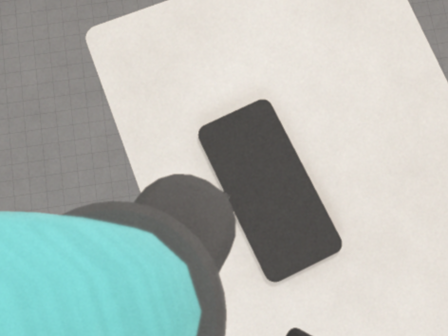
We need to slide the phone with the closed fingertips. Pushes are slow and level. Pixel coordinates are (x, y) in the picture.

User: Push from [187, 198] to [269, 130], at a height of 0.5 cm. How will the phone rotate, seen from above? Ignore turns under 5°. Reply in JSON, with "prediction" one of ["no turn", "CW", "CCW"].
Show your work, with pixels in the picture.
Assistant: In the picture, it goes mostly right.
The center of mass is at [268, 188].
The push's line passes above the center of mass.
Pushing right, above the center of mass, turns it clockwise.
Answer: {"prediction": "CW"}
